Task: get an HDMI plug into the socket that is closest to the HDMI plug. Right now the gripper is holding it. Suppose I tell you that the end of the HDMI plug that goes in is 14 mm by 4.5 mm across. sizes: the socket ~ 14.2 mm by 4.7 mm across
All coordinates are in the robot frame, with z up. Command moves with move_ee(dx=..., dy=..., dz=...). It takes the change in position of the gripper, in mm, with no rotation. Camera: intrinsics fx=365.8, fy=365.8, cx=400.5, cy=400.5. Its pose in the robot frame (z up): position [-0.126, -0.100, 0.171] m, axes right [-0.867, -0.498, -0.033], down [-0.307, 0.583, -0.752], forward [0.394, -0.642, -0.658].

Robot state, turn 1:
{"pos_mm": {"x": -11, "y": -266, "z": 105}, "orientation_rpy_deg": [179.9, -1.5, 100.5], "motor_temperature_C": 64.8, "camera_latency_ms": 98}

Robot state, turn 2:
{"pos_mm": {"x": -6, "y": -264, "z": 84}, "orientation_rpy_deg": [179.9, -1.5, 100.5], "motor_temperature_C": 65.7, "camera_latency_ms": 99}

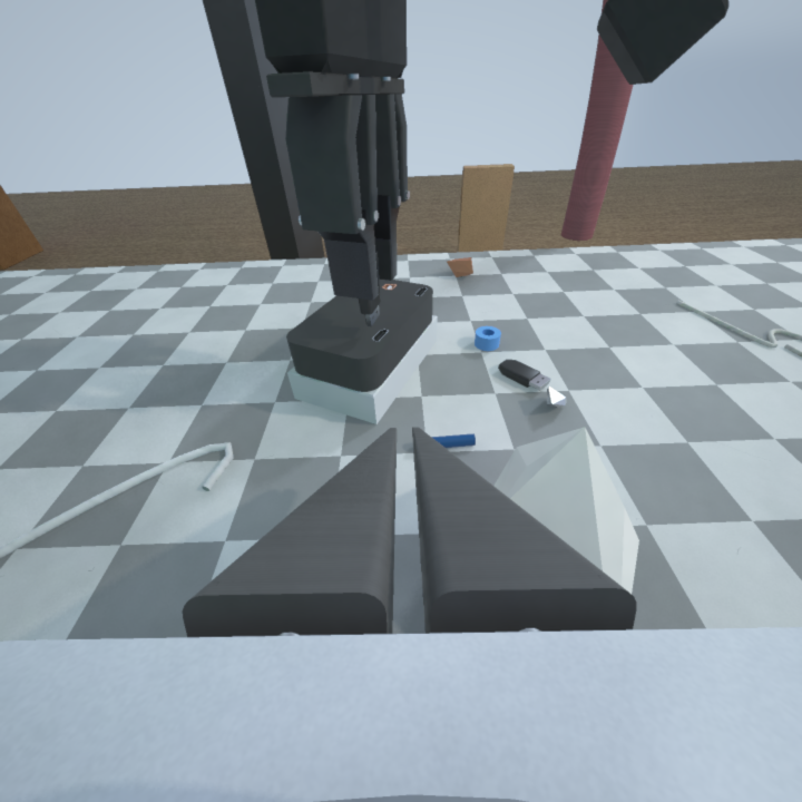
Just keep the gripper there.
move_ee(dx=0, dy=0, dz=0)

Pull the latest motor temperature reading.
65.7 C
